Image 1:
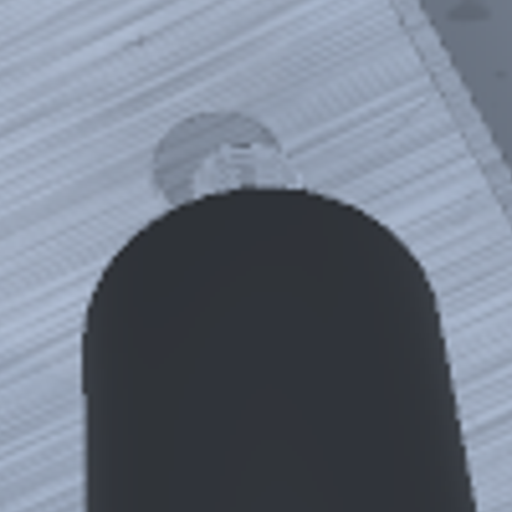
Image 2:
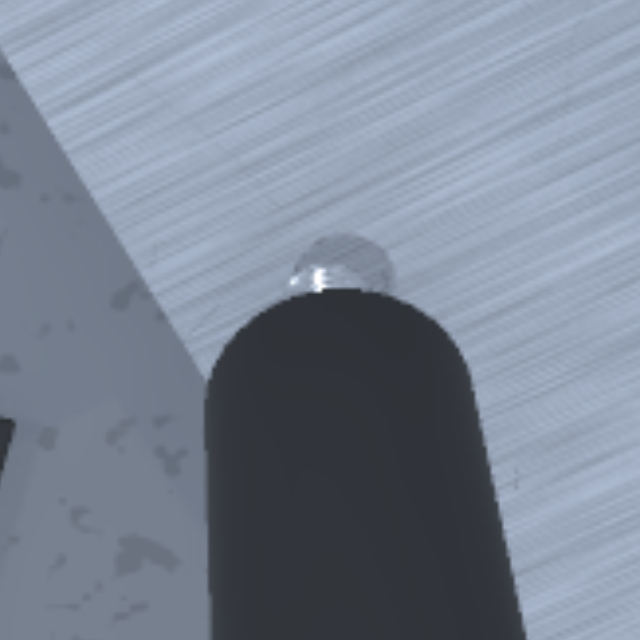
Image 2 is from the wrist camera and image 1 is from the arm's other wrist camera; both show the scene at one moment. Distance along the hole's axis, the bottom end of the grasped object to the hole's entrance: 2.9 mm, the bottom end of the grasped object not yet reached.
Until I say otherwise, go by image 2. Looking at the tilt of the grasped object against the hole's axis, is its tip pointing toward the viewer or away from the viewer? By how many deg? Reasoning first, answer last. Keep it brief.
If it were straight, the grasped object would be seen about 30° from end-on
It's seen about 28° from end-on
Its back end leans 30 - 28 = 2° toward the viewer, so its tip points away from the viewer
=> 2 degrees away

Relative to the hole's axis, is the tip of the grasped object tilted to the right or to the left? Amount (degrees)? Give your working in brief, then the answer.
Tip at [326, 300]
30 mm back along its center line: [348, 485]
If it were straight, that would be at [346, 498]
The difference has a component of 3.6 px to the right
At about 12.98 px/mm, that's 3.6 / 12.98 = 0.3 mm
Its back end leans asin(0.3 / 30) = 1° that way, so its tip points to the left
=> 1 degree left
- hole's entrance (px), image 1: [218, 173]
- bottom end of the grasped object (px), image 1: [246, 188]
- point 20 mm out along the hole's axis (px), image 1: [233, 320]
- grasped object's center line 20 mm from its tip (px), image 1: [262, 352]
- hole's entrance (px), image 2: [343, 280]
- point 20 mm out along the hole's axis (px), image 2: [358, 401]
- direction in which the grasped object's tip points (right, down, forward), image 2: [-0.01, -0.31, 0.95]
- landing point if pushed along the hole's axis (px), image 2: [324, 283]
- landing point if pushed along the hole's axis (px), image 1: [243, 169]

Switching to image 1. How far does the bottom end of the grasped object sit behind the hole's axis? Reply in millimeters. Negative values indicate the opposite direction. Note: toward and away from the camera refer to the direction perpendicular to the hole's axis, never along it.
-0.1

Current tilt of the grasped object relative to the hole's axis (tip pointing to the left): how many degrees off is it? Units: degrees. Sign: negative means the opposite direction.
-1

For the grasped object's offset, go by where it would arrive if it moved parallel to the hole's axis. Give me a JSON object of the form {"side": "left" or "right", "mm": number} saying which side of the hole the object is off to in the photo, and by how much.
{"side": "right", "mm": 1.8}

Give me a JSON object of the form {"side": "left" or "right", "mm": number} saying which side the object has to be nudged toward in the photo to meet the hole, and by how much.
{"side": "left", "mm": 1.8}
